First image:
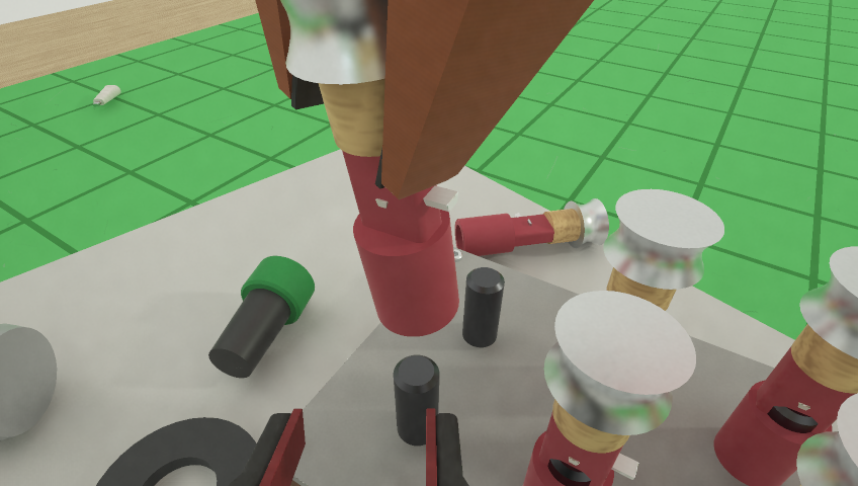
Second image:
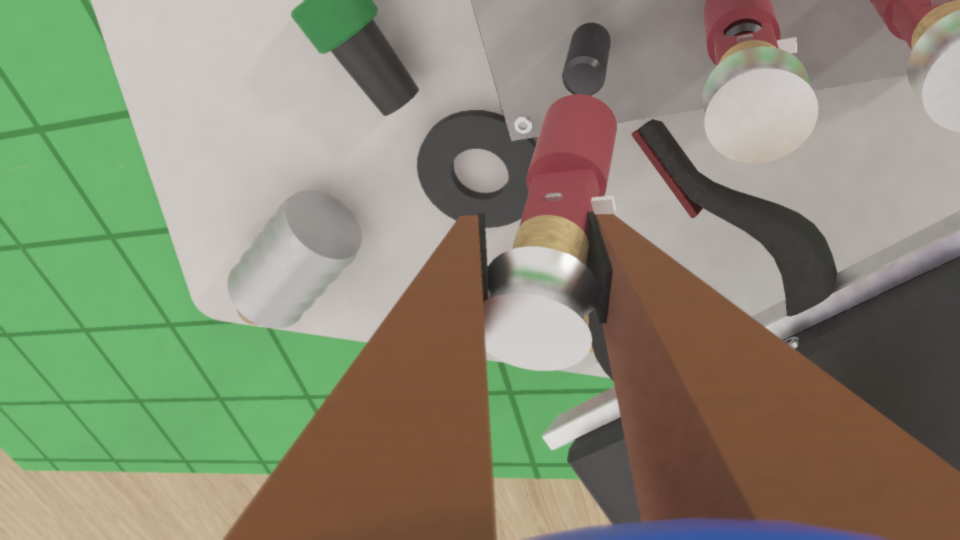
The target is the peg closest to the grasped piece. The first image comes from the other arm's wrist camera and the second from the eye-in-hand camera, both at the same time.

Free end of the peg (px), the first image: (416, 370)
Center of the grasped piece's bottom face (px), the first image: (417, 303)
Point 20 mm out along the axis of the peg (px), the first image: (415, 314)
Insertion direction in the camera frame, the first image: [0.00, 0.76, 0.65]
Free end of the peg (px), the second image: (583, 79)
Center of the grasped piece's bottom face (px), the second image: (580, 125)
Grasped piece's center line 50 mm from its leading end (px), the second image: (544, 276)
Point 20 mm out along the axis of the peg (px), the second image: (576, 113)
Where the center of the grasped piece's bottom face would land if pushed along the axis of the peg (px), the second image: (588, 81)
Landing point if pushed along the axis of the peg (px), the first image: (419, 375)

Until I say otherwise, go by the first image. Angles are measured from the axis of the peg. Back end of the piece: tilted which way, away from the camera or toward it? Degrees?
Toward the camera, 3°

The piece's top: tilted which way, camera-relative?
Toward the camera.

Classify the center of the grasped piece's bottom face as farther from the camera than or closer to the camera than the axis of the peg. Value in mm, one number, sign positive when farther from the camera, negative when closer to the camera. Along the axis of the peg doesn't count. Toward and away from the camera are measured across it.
-1

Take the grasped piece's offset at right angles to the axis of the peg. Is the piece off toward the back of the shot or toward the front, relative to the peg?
Toward the front

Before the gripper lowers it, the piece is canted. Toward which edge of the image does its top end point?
Left

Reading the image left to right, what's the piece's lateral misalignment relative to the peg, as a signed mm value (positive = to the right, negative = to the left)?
+1 mm

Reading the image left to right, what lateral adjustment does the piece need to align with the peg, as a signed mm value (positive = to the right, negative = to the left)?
-1 mm
